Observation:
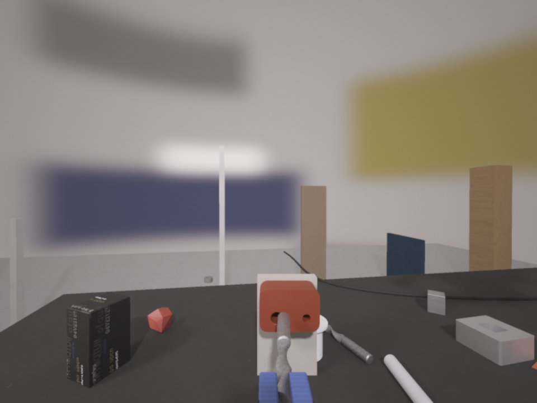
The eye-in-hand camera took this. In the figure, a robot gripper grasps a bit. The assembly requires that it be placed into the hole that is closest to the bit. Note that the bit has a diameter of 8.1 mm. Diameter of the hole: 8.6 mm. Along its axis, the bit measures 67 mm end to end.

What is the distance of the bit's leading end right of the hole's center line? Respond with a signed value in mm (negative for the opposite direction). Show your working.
Leading end at (283, 317), hole at (276, 318)
Gap along the axis ≈ 7.3 mm
Pushed straight in, it lands at (282, 312)
Its miss has a component of 6.8 px right
Scale that way ≈ 1.41 px/mm
Offset = 6.8 / 1.41 = 4.8 mm
Final answer: +4.8
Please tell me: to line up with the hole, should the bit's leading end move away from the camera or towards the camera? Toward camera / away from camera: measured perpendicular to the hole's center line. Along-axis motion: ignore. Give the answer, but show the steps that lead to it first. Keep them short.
Leading end at (283, 317), hole at (276, 318)
Gap along the axis ≈ 7.3 mm
Pushed straight in, it lands at (282, 312)
Its miss has a component of 5.0 px towards the camera
Scale that way ≈ 1.4 px/mm
Offset = 5.0 / 1.4 = 3.6 mm
Final answer: away
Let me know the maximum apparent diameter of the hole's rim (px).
12 px
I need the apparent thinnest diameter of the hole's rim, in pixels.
12 px
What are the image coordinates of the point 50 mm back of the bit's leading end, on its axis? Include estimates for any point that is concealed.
(283, 368)
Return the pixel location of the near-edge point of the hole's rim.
(276, 312)
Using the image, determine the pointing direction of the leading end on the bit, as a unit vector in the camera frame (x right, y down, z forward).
[0.08, -0.02, 1.00]
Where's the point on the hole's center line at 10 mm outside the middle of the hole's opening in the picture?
(277, 325)
